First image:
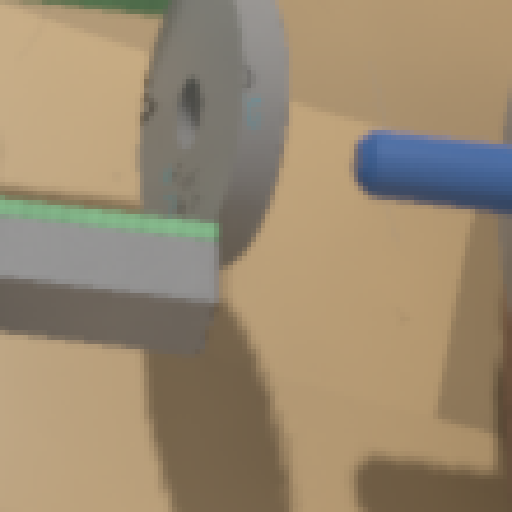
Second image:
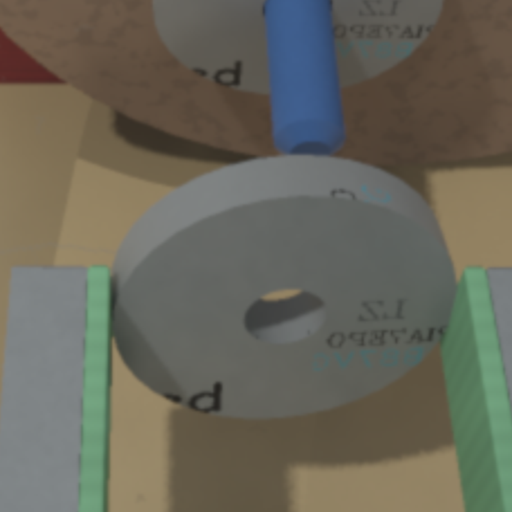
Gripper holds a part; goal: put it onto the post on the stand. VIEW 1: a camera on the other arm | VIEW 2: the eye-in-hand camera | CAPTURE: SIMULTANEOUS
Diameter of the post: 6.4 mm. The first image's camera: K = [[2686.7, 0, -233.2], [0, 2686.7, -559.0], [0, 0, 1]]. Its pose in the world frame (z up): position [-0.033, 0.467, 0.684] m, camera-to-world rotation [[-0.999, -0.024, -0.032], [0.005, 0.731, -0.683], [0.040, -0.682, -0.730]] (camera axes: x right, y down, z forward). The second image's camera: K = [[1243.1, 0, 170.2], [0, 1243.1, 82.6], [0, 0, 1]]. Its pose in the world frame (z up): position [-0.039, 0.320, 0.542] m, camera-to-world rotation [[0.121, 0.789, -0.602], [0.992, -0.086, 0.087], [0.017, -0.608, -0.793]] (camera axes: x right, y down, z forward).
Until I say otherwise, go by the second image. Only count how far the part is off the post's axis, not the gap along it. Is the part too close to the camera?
No.
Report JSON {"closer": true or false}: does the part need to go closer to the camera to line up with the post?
{"closer": true}
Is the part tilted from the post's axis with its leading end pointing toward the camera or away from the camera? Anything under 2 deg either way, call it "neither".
away
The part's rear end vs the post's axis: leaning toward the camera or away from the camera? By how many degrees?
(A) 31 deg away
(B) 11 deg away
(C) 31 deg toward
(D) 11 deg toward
D
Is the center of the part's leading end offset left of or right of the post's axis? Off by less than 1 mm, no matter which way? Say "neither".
left
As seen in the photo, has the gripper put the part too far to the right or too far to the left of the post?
It has put it too far to the left.
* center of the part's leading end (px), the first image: (233, 120)
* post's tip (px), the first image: (356, 161)
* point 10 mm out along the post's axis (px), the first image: (251, 149)
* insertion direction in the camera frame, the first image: [0.99, 0.11, -0.05]
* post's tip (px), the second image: (310, 152)
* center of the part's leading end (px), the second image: (277, 273)
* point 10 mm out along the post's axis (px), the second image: (319, 251)
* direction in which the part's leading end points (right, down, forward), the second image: [-0.08, -0.65, 0.76]
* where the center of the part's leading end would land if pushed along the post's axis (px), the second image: (269, 159)
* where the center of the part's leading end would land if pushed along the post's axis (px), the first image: (352, 134)
